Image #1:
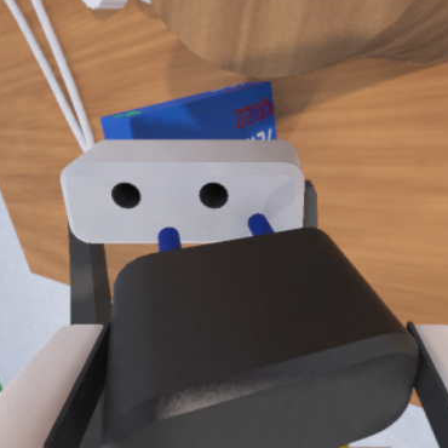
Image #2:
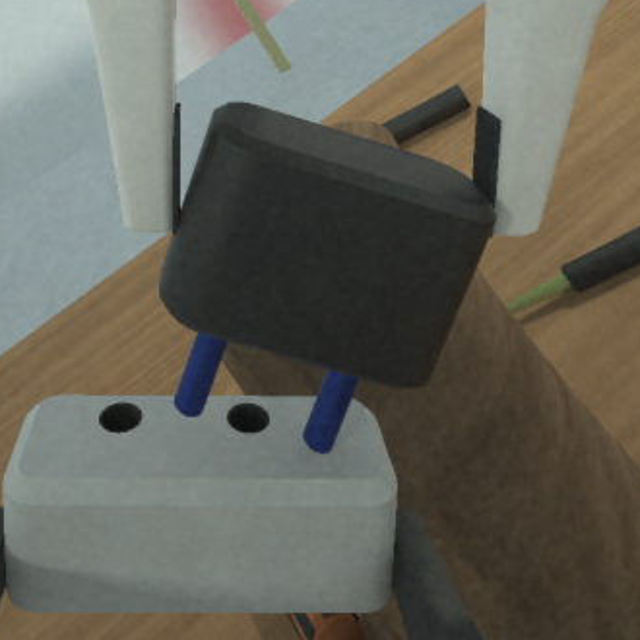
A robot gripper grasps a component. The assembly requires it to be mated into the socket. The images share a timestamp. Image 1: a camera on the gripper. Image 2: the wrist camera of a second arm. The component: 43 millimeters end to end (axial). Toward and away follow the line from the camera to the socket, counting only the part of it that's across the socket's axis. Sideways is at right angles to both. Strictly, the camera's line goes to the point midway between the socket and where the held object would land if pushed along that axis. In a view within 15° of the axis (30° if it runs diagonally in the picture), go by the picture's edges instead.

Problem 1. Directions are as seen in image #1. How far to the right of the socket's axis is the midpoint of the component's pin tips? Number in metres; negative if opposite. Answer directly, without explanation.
0.0111
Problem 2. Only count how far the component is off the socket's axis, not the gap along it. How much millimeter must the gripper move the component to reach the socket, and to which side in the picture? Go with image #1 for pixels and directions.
11.1 mm to the left
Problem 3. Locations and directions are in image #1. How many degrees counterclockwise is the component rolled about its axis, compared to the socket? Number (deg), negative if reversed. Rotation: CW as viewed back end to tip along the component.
0.0
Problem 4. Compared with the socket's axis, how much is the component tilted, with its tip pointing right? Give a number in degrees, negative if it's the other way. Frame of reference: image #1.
-16.5
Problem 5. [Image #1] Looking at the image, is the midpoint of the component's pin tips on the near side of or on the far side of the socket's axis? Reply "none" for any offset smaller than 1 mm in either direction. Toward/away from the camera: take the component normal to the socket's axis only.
Far side
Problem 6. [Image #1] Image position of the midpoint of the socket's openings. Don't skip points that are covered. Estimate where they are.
[170, 195]
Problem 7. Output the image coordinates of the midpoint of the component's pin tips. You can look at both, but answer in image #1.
[213, 227]
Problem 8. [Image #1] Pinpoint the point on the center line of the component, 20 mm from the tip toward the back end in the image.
[235, 291]
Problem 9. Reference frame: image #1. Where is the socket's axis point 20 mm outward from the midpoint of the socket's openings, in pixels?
[142, 249]
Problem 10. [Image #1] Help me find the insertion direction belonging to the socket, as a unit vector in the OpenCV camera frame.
[0.00, -0.35, 0.94]
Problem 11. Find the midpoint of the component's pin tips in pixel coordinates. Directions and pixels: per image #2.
[252, 425]
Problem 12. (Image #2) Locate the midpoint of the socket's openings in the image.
[184, 417]
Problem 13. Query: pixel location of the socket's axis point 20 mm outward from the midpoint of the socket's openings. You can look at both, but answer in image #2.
[185, 292]
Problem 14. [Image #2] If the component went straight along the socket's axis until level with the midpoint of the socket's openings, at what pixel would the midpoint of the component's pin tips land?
[251, 447]
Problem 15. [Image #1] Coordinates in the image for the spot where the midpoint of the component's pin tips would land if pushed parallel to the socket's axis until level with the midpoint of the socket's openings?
[215, 219]
